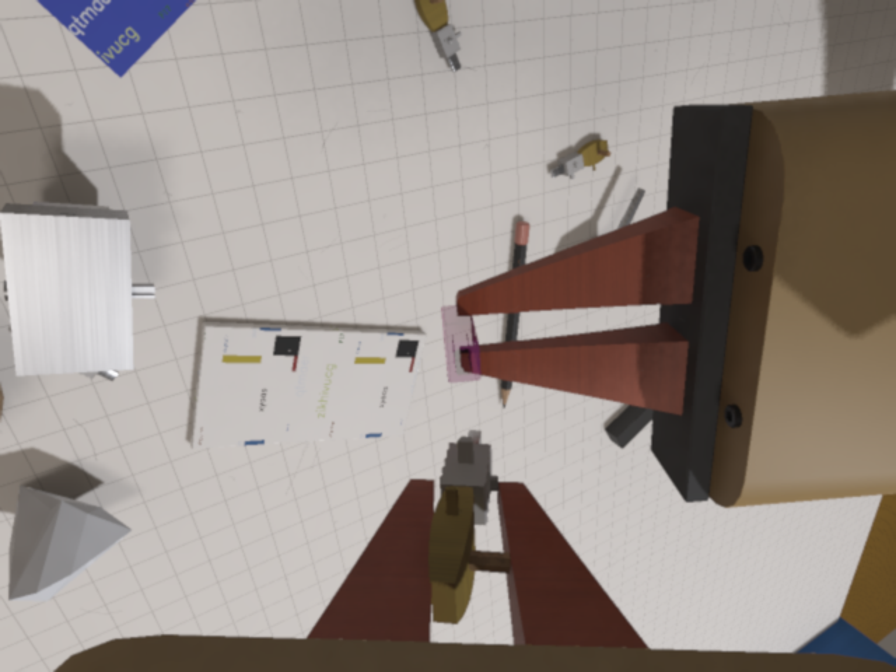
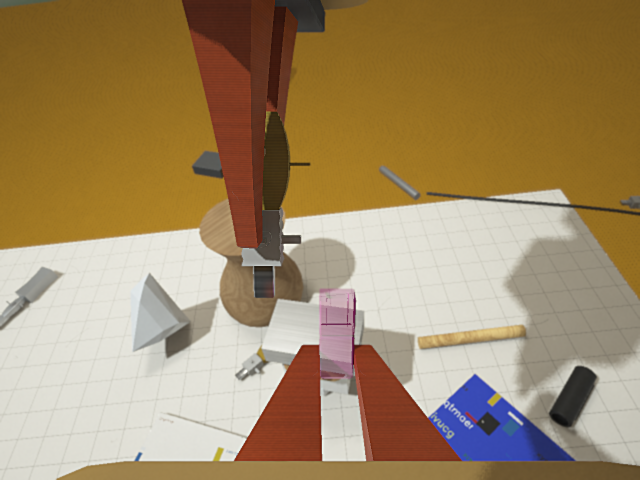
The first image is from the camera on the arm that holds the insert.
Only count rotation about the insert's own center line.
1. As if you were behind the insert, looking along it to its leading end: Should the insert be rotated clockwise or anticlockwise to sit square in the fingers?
Clockwise
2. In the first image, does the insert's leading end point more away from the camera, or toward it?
Away
